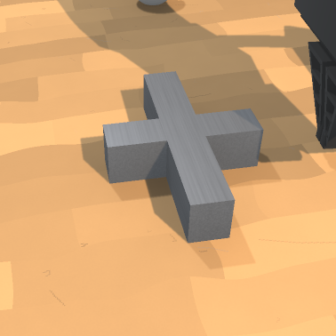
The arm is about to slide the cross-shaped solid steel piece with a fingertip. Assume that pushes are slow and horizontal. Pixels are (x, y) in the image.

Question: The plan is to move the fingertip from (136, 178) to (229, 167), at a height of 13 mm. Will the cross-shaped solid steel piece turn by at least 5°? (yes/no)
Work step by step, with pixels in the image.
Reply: In the image, it goes mostly right.
The center of mass is at (180, 145).
The push's line passes below the center of mass.
Pushing right, below the center of mass, turns it counterclockwise.
Answer: yes
